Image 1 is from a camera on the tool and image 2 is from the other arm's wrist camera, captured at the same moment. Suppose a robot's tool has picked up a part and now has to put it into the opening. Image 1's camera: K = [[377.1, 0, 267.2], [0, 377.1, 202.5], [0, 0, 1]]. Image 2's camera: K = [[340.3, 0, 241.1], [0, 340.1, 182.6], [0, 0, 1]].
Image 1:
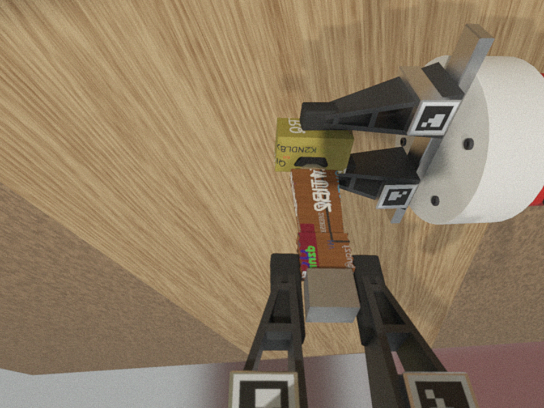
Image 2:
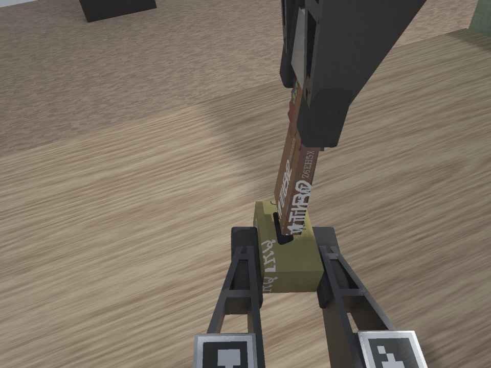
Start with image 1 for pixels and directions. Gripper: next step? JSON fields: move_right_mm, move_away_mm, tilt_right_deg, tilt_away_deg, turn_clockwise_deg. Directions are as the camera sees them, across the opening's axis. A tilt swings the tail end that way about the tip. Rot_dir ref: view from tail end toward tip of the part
{"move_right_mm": 0.0, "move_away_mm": 0.0, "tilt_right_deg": 0, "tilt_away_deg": 0, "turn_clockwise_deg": 0}
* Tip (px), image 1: (312, 165)
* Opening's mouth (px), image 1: (311, 162)
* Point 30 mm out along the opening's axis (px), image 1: (318, 213)
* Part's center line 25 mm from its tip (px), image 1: (317, 208)
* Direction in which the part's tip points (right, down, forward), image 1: [-0.01, -0.74, 0.67]
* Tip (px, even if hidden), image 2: (284, 223)
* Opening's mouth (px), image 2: (283, 227)
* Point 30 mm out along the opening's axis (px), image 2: (297, 164)
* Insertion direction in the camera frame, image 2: [-0.06, 0.73, 0.68]
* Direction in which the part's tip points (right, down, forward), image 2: [-0.06, 0.73, 0.68]
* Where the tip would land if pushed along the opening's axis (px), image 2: (283, 227)
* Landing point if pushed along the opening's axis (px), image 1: (311, 162)
